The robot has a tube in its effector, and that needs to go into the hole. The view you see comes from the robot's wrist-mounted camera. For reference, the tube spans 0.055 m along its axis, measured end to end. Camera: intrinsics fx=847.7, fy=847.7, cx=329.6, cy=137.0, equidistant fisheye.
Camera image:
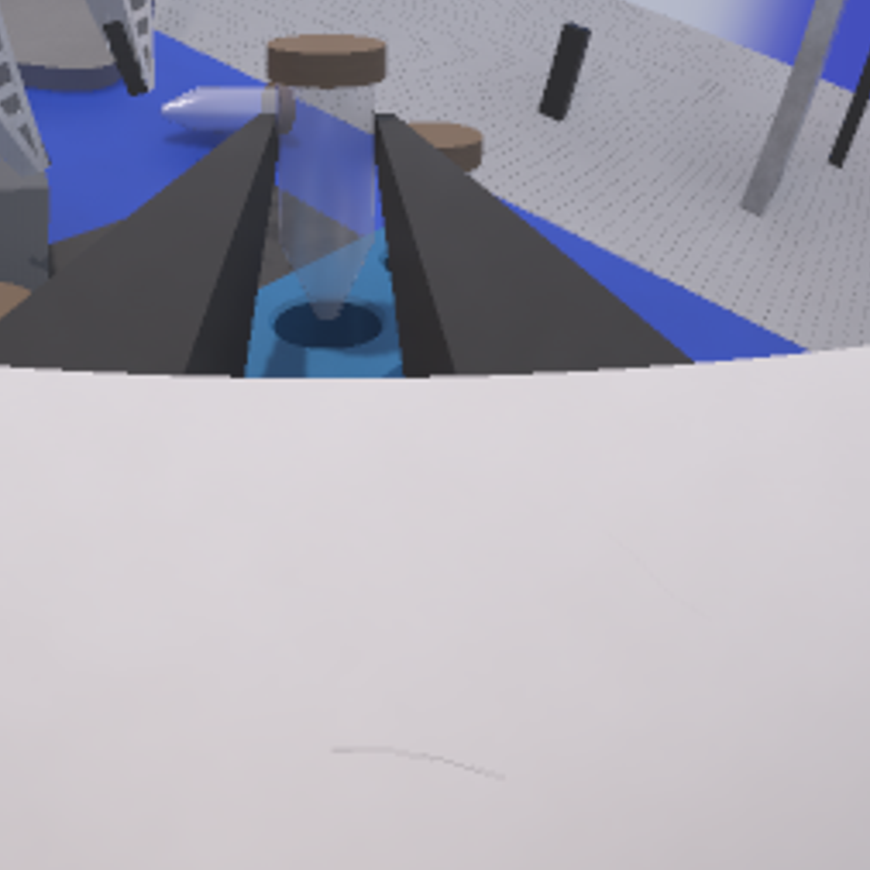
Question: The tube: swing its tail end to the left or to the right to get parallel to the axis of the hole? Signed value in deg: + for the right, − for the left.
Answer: 0
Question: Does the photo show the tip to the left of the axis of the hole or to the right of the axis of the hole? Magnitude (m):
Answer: Left, 0.0002 m
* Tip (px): x=326, y=314
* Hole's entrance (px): x=327, y=319
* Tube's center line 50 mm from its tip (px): x=326, y=72
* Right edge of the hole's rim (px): x=381, y=319
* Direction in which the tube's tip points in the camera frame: [0.00, 0.96, 0.27]
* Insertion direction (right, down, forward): [0.00, 0.96, 0.27]
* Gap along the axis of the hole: 0.0012 m
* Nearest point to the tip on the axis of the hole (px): x=327, y=314
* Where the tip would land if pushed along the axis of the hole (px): x=326, y=319
